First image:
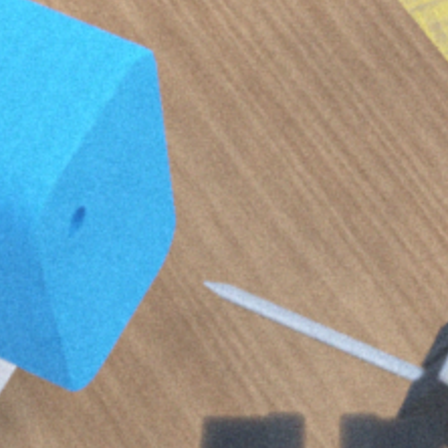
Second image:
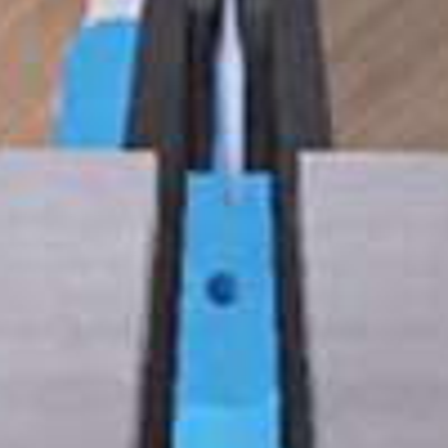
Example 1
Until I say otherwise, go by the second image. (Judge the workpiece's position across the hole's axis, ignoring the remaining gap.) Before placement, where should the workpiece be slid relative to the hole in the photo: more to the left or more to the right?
It should be slid more to the left.
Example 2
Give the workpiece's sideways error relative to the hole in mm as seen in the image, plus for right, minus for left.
+0.9 mm
